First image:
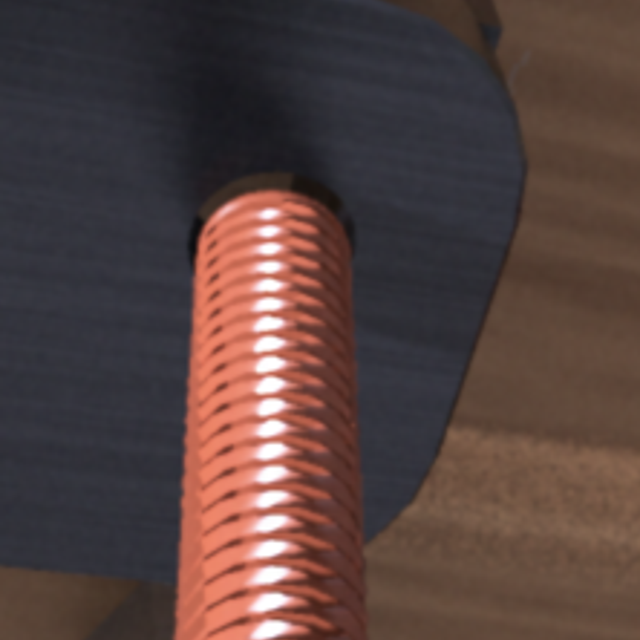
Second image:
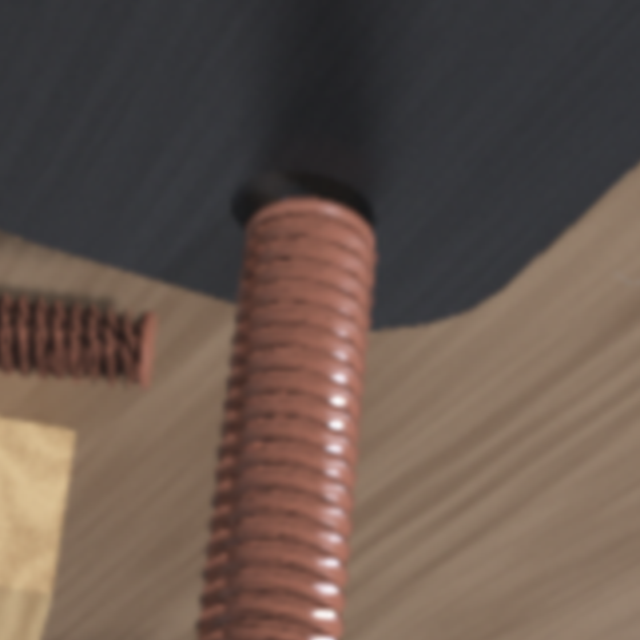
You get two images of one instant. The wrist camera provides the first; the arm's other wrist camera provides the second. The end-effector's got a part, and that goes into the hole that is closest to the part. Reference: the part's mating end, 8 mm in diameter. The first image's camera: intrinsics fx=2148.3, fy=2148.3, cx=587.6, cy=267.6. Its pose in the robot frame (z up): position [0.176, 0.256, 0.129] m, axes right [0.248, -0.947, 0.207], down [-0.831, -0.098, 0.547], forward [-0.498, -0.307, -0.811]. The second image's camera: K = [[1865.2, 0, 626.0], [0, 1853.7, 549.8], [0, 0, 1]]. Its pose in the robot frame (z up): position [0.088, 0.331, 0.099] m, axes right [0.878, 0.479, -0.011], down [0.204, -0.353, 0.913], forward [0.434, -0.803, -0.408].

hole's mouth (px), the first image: [272, 244]
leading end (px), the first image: [273, 250]
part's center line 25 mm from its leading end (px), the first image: [272, 579]
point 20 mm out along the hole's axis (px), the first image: [311, 482]
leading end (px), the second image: [311, 236]
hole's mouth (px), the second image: [303, 213]
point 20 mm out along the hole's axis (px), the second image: [274, 506]
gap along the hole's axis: 2 mm
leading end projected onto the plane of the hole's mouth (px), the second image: [313, 215]
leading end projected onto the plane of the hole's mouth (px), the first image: [271, 234]
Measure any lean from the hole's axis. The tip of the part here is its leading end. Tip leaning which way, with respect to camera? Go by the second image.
Away from the camera.
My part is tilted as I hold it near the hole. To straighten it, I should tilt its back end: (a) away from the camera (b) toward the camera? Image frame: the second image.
a
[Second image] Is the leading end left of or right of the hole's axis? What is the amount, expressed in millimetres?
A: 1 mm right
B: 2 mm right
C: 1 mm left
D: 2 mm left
A
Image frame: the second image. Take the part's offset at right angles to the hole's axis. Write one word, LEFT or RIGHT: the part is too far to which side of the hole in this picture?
RIGHT
